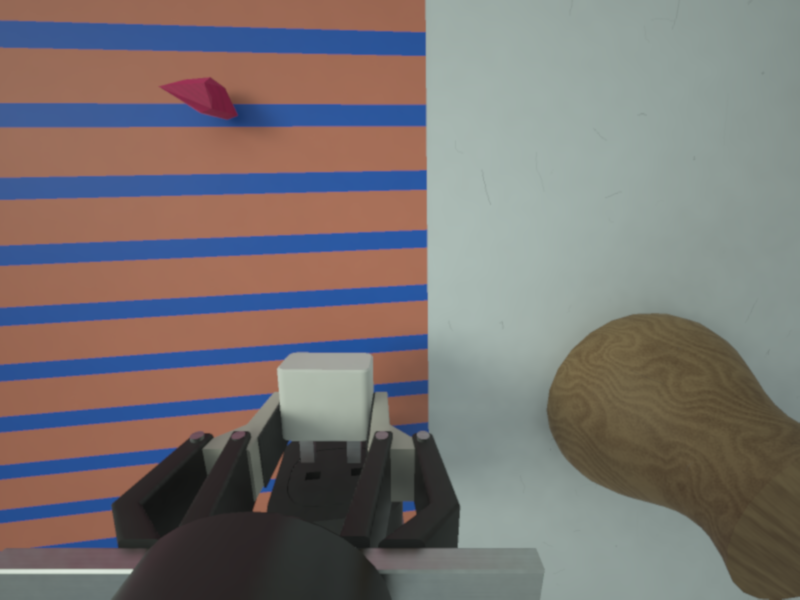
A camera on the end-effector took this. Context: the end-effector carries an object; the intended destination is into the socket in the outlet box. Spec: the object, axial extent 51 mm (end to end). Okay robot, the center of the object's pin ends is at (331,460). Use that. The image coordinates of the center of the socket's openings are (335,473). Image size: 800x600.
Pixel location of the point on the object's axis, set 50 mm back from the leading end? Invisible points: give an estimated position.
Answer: (327,363)
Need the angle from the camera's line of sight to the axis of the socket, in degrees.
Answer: 47.4 degrees
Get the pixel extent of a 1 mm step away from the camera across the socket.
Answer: 1.5
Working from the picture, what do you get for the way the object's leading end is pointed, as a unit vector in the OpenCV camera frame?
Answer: [-0.01, 0.97, 0.23]
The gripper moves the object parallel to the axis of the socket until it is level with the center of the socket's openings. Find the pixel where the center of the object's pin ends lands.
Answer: (332,475)
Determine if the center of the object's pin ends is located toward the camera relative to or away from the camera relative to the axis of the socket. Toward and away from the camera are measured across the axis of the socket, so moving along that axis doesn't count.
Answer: Toward
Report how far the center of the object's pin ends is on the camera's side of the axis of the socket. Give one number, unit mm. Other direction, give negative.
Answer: 1.1
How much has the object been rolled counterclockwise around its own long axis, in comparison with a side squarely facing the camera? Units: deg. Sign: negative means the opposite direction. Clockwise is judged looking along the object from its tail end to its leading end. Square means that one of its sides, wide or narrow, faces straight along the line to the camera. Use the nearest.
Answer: -13.4
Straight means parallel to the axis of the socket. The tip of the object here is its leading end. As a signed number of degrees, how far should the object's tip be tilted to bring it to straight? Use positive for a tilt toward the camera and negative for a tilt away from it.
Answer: -1.9°
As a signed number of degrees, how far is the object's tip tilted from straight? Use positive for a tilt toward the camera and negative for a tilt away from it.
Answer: +1.9°
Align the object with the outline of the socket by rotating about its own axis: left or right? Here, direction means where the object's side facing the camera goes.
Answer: Right
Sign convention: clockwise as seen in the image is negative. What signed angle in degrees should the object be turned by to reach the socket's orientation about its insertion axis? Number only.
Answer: 6.7
